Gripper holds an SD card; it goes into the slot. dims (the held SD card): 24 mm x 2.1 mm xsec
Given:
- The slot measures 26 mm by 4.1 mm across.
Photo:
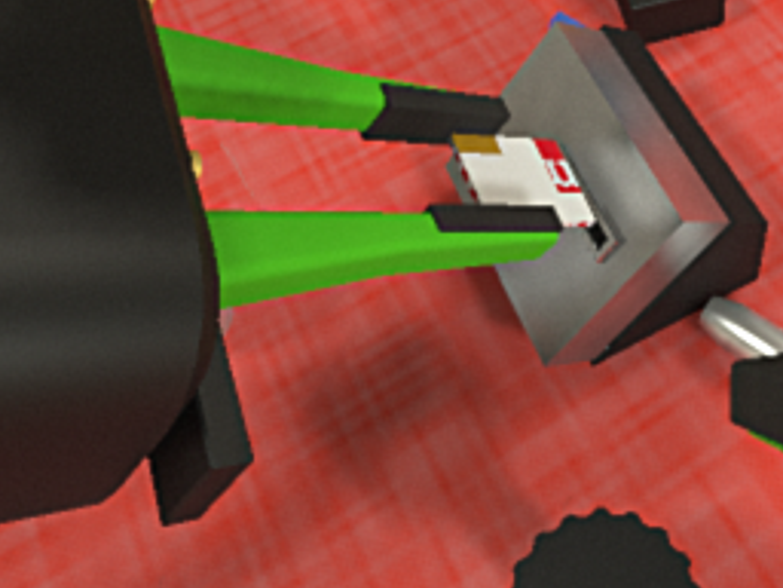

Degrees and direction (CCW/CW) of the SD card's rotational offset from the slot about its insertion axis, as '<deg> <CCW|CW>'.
4 CW
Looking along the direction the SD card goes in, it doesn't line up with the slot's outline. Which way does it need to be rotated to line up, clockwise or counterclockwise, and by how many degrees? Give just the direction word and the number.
counterclockwise 4
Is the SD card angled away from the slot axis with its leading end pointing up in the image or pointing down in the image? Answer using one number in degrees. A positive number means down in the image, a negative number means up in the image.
-1
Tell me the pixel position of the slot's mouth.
(578, 201)
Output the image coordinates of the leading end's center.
(573, 182)
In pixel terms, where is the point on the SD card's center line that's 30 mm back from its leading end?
(475, 180)
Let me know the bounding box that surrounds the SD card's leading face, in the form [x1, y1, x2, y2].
[550, 140, 596, 226]
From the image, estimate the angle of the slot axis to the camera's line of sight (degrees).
44°
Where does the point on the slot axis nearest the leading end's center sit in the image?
(570, 201)
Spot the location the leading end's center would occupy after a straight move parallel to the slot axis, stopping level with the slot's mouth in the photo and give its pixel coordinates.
(580, 182)
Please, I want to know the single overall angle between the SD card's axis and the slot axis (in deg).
1°
